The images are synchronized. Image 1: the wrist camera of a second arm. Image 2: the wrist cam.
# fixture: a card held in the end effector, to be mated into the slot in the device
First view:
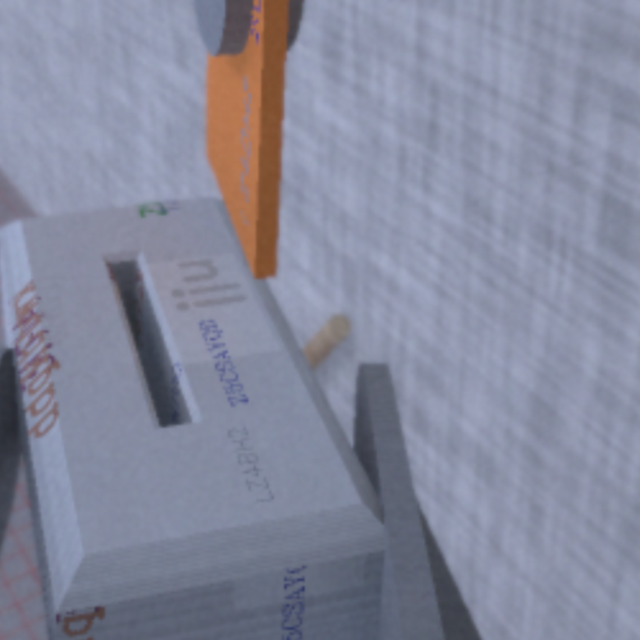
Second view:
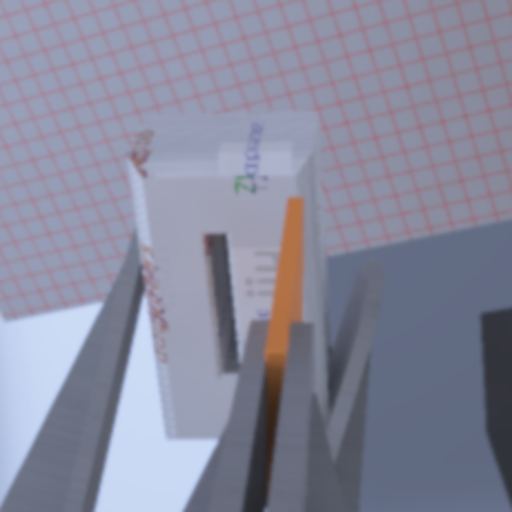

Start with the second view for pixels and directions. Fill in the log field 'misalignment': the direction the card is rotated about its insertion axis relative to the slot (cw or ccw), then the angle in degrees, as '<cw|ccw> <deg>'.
cw 4
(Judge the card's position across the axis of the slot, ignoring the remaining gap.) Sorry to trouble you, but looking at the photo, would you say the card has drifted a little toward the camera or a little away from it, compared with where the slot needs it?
toward
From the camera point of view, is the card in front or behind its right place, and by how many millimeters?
In front, 12 mm
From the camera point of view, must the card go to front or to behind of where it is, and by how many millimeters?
To behind, 12 mm
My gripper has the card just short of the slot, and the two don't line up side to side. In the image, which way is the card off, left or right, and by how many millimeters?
Right, 9 mm
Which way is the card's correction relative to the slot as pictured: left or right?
Left
